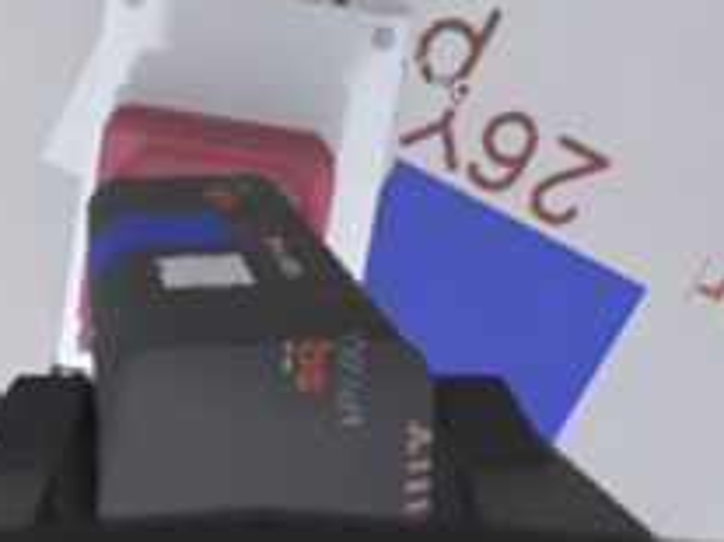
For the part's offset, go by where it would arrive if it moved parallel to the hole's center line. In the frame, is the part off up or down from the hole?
up
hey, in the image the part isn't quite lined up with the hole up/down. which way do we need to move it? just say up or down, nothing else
down
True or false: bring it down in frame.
True
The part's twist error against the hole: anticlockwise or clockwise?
The twist error is anticlockwise.
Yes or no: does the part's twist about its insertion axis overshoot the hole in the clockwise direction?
No
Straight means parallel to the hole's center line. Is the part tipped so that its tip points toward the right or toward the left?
Its tip points toward the left.
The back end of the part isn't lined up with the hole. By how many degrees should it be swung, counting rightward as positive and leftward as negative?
-6°
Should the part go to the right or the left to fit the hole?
It should go to the right.
